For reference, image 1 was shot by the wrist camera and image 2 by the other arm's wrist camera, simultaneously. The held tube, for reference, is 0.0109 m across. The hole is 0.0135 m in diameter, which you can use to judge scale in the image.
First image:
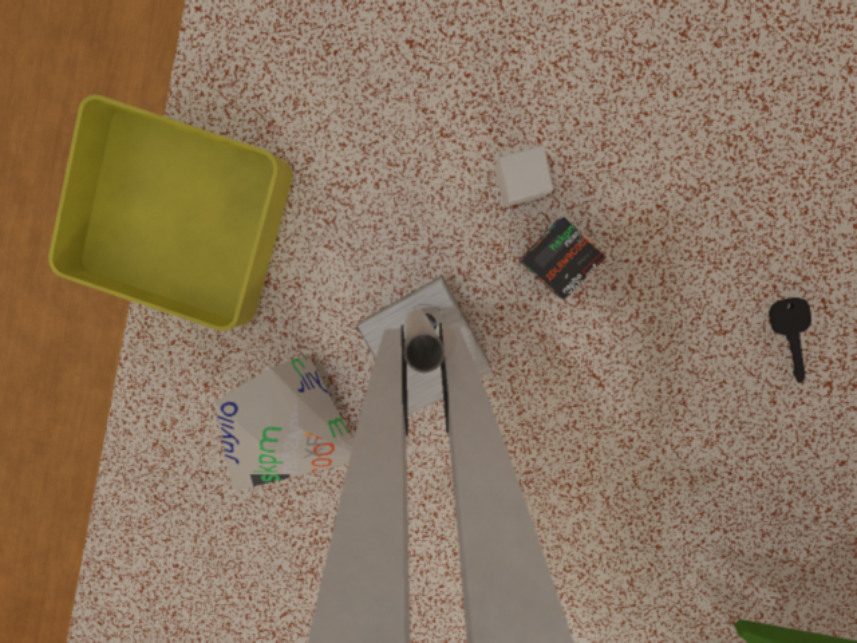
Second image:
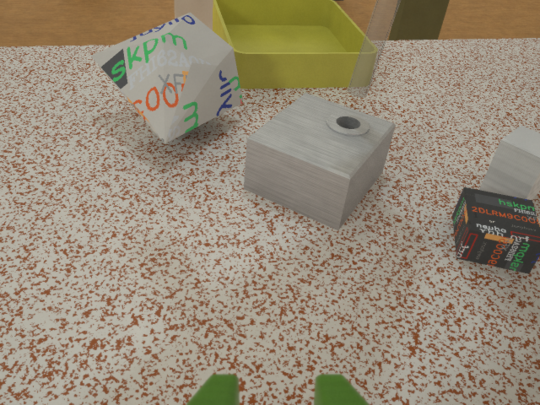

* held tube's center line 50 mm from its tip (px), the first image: (418, 325)
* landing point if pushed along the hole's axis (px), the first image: (418, 315)
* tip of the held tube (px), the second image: (357, 92)
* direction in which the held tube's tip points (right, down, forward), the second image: [-0.19, 0.73, 0.66]

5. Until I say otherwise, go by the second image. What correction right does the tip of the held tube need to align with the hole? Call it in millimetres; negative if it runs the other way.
-1.2

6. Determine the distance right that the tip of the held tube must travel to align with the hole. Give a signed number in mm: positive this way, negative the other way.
-1.2
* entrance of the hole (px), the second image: (348, 122)
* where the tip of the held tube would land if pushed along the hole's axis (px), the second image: (351, 117)

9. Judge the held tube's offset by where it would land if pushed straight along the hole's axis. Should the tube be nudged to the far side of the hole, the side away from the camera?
No

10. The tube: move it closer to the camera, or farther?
Closer

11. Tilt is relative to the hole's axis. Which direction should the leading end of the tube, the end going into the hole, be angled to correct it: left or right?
right

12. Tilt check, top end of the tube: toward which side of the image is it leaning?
Right
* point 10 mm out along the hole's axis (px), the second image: (351, 106)
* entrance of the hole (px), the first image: (425, 324)
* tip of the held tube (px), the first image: (416, 318)

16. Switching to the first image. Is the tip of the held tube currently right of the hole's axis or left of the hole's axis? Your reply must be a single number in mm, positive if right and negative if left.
-4.0

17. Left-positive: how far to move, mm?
-4.0 mm

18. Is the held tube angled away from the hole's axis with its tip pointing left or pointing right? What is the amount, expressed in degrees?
left, 5°

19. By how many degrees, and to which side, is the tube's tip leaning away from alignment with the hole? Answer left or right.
5 degrees, left

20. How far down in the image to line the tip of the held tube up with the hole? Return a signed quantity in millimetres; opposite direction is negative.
5.4

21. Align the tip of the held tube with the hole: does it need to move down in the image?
yes
